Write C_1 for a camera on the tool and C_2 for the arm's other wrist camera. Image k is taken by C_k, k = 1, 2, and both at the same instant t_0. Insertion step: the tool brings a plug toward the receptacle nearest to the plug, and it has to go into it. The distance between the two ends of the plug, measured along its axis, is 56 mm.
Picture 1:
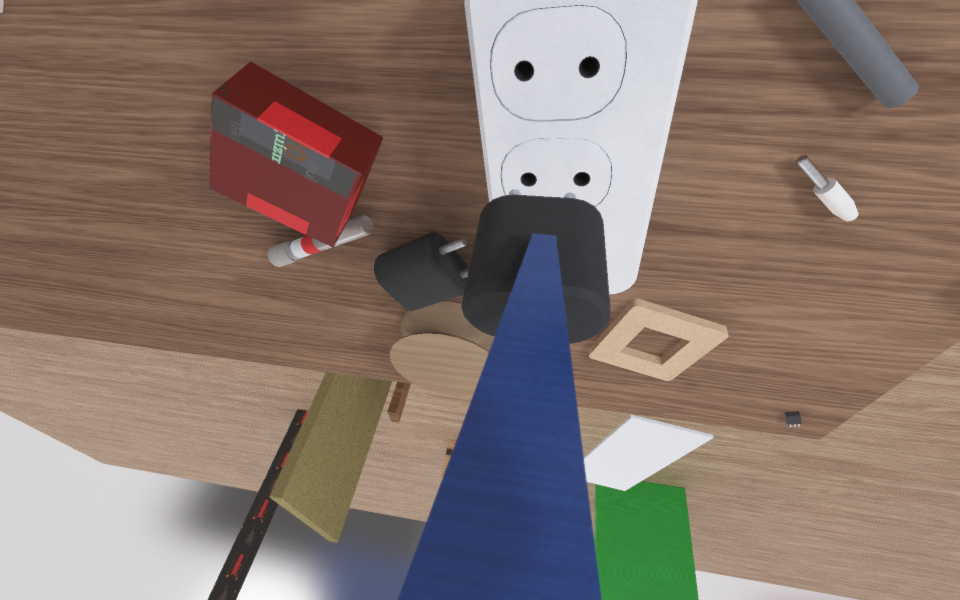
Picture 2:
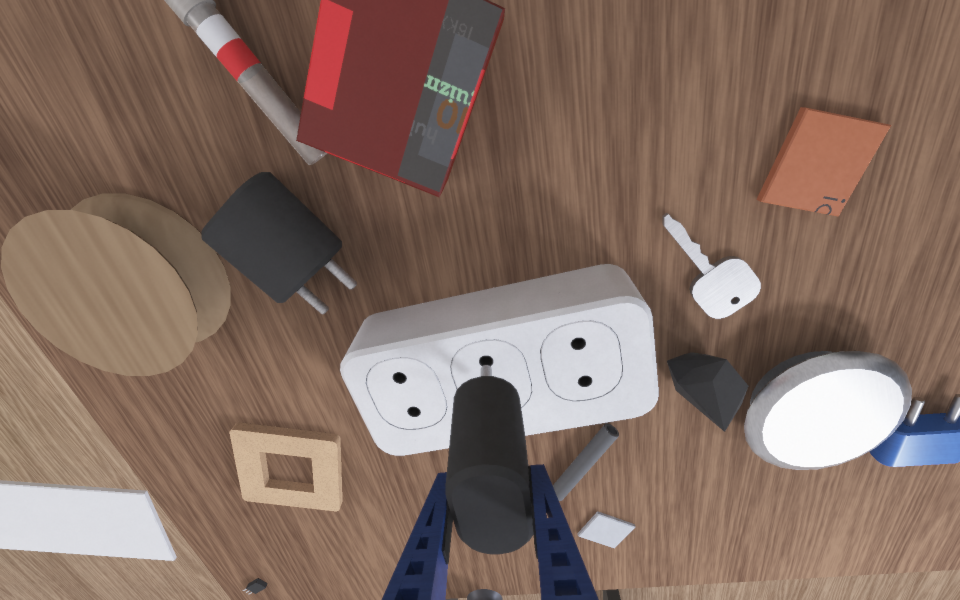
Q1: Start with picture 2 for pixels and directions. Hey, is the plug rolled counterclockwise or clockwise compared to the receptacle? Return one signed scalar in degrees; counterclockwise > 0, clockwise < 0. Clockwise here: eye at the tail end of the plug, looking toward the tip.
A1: -6

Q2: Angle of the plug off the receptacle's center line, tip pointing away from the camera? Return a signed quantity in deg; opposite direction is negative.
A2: -2

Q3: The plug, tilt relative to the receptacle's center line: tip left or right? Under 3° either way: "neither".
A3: neither

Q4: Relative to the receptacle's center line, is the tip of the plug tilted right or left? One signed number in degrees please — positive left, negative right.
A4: 1

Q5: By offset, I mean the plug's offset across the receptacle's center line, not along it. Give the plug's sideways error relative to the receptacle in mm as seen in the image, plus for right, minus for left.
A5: -0.7 mm

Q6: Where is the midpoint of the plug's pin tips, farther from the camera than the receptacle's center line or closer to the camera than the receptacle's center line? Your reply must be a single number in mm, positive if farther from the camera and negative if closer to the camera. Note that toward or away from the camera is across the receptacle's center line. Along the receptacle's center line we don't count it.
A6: -3.7
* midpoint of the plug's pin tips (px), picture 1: [542, 195]
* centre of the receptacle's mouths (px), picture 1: [554, 179]
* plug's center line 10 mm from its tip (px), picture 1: [541, 213]
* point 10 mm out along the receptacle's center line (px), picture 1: [553, 196]
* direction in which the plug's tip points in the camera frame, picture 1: [0.13, -0.76, 0.64]
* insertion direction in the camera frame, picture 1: [0.17, -0.76, 0.62]
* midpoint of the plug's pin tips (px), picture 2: [489, 387]
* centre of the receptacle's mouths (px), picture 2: [491, 379]
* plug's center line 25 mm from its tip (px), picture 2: [490, 435]
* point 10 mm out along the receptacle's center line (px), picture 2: [491, 395]
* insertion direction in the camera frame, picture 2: [0.03, -0.47, 0.88]
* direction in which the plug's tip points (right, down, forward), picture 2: [0.01, -0.50, 0.86]
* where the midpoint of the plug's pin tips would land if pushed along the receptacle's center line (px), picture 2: [490, 372]
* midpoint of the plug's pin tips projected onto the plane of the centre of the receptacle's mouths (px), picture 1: [544, 178]
